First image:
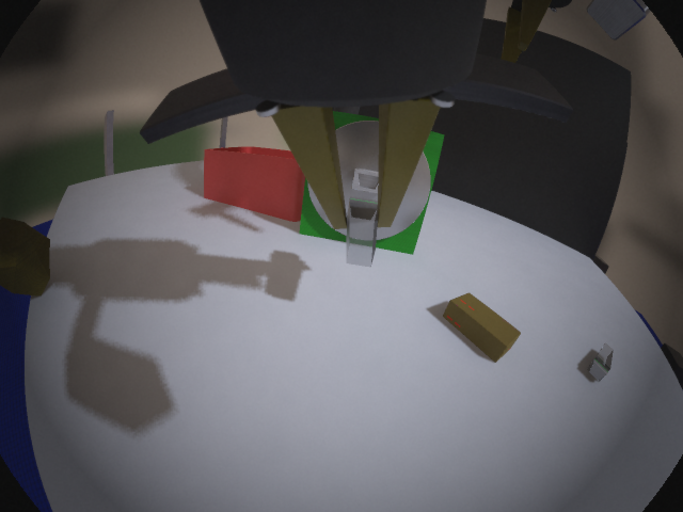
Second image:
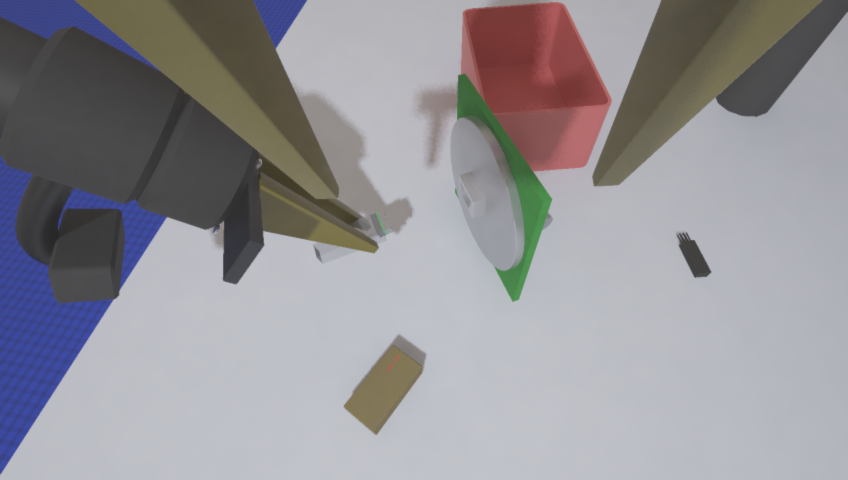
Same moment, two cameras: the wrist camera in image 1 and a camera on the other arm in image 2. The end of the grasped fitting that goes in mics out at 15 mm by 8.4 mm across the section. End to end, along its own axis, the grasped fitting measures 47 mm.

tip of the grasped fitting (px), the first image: (362, 204)
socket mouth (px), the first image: (368, 181)
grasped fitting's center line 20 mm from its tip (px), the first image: (362, 222)
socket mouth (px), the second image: (465, 196)
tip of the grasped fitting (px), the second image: (388, 222)
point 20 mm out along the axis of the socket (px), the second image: (434, 206)
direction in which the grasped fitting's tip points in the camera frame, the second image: [0.91, -0.42, 0.01]
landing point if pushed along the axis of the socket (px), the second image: (462, 198)
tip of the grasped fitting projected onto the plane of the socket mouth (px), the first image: (362, 188)
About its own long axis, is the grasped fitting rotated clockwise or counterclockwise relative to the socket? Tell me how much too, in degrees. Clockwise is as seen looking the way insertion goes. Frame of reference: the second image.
1° counterclockwise
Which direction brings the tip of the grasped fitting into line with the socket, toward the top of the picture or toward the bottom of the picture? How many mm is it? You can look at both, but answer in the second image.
0.8 mm up
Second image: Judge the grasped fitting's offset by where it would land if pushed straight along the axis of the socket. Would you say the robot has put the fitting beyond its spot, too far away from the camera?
Yes
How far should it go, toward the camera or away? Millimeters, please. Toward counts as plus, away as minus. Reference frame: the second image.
+6.7 mm
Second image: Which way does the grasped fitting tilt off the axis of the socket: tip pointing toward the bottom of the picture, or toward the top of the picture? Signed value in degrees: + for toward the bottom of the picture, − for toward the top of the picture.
-7
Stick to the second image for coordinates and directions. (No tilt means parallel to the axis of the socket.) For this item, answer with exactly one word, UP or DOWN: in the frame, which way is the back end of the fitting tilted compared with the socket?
DOWN
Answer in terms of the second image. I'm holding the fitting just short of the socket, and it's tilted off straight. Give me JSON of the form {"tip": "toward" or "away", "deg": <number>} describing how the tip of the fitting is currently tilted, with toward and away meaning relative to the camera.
{"tip": "toward", "deg": 8}
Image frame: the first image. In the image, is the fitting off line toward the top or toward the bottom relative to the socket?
Toward the bottom
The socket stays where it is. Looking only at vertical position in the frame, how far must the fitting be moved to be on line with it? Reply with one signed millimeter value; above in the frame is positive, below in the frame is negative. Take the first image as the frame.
+5.2 mm
